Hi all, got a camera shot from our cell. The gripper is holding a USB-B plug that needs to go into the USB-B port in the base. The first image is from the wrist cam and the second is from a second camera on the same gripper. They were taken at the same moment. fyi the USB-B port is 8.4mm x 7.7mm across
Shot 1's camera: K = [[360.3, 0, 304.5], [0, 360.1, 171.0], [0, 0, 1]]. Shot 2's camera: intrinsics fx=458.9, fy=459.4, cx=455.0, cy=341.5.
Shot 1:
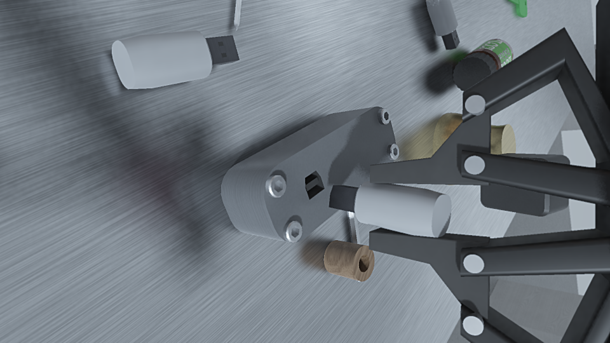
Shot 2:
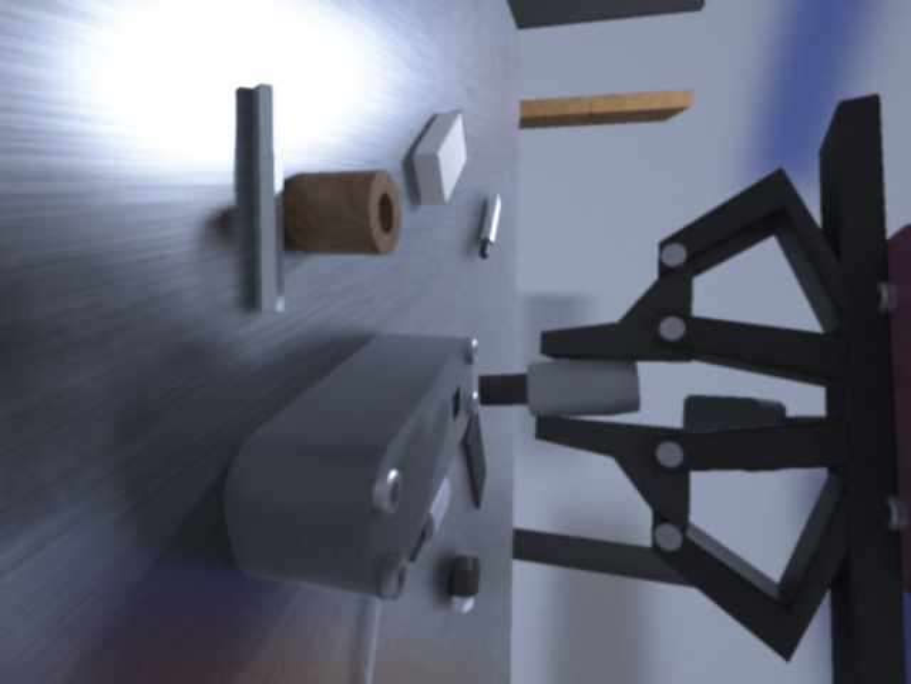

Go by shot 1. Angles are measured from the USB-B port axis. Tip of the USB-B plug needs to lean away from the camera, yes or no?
Yes
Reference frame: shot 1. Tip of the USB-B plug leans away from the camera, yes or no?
No
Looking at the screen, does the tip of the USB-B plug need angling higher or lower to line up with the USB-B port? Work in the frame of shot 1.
Lower
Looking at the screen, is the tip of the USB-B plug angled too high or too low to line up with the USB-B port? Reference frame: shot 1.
Too high
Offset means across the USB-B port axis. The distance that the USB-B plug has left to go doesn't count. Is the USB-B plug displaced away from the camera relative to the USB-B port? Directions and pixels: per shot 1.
Yes
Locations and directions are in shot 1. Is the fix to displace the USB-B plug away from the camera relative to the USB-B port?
No
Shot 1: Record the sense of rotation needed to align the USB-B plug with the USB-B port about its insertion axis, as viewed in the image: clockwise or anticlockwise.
anticlockwise
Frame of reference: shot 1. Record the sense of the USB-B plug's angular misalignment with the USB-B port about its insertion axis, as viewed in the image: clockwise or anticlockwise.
clockwise
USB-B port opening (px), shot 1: [313, 184]
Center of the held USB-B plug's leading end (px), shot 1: [336, 195]
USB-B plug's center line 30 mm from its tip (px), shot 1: [421, 211]
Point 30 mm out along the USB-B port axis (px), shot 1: [389, 186]
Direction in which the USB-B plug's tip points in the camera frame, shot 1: [-0.73, -0.10, 0.68]
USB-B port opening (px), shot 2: [456, 404]
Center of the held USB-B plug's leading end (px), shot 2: [481, 391]
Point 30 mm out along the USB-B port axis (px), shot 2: [576, 414]
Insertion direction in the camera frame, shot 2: [-0.97, -0.05, 0.23]
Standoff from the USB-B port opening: 7 mm
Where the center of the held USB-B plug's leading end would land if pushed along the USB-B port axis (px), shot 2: [454, 389]
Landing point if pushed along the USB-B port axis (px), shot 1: [321, 194]
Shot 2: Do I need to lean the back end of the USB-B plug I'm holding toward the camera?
No.
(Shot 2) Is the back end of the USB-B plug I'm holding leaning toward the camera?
Yes.
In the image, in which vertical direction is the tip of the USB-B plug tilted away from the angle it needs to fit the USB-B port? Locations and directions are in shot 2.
Down
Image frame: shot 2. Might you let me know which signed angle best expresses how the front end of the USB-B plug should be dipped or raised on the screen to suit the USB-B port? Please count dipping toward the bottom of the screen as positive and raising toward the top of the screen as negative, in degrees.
-6°
